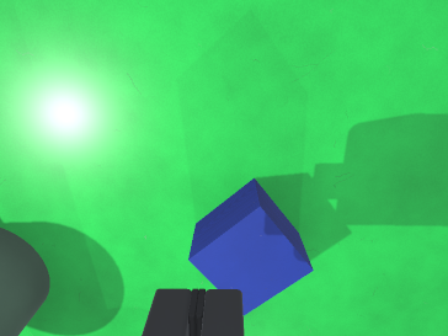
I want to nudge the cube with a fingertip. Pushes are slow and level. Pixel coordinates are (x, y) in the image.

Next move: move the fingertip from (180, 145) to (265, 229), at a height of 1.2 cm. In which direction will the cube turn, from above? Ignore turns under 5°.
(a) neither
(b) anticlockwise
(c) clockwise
c
